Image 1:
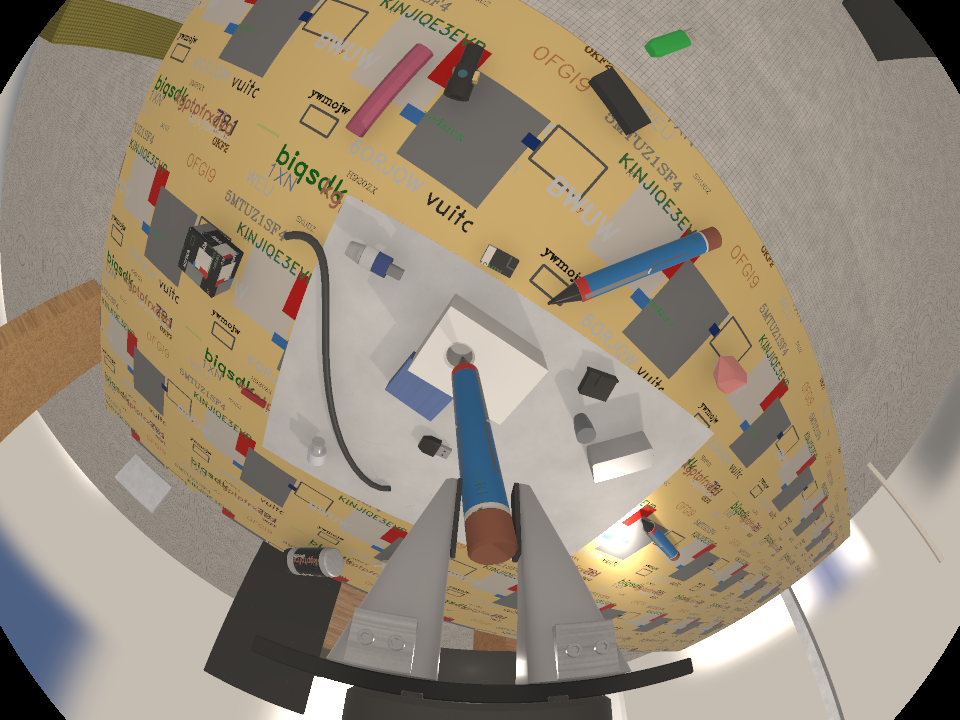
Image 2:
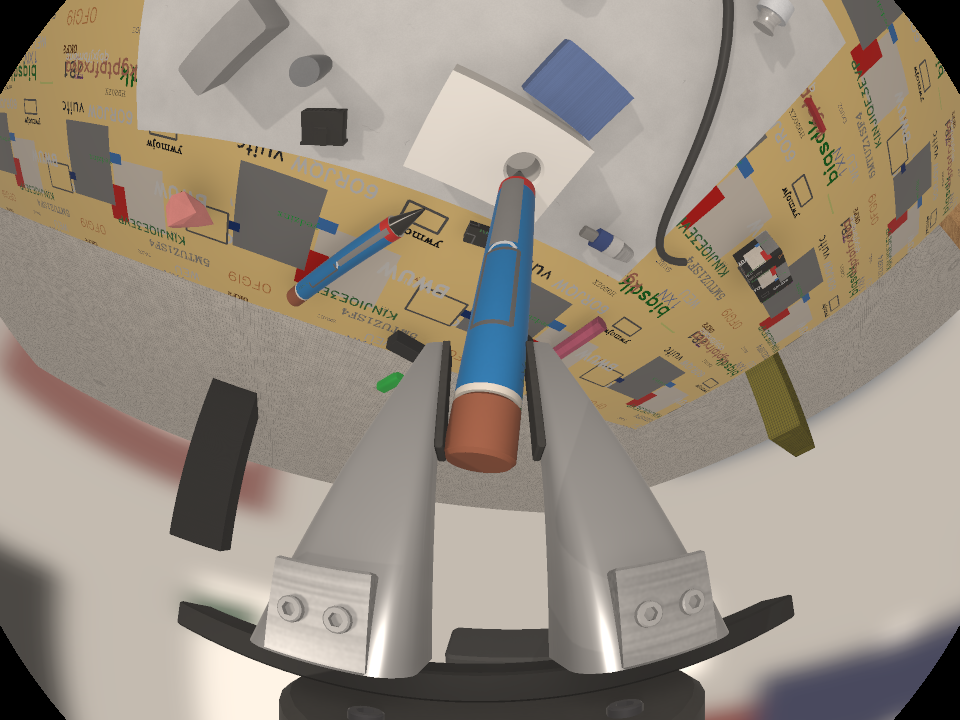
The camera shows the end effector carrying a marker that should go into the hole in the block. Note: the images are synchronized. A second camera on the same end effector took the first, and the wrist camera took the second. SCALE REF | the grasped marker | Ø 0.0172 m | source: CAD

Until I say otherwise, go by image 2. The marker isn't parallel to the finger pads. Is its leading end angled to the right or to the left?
right

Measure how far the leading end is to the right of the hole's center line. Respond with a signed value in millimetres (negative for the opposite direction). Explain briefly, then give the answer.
Leading end at (519, 171), hole at (524, 170)
Gap along the axis ≈ 1.4 mm
Pushed straight in, it lands at (519, 170)
Its miss has a component of 4.6 px to the left
Scale that way ≈ 1.89 px/mm
Offset = 4.6 / 1.89 = 2.4 mm
=> -2.4

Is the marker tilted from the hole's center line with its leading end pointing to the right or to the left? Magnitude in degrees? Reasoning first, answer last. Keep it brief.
Leading end at (519, 171)
50 mm back along its center line: (513, 220)
If it were straight, that would be at (530, 220)
The difference has a component of 16.6 px to the left
At about 2.44 px/mm, that's 16.6 / 2.44 = 6.8 mm
Its tail end leans asin(6.8 / 50) = 8° that way, so its leading end points to the right
=> 8° right
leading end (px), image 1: (462, 357)
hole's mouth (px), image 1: (459, 356)
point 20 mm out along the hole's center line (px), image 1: (456, 370)
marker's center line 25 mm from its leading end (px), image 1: (465, 375)
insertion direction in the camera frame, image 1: [0.03, -0.44, 0.90]
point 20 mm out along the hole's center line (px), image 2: (528, 186)
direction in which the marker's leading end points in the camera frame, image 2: [0.14, -0.82, 0.56]
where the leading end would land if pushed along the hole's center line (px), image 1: (462, 356)

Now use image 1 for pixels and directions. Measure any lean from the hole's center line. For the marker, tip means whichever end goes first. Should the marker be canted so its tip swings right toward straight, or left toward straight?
Right

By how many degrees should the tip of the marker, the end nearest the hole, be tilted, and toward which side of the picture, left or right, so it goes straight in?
8° to the right
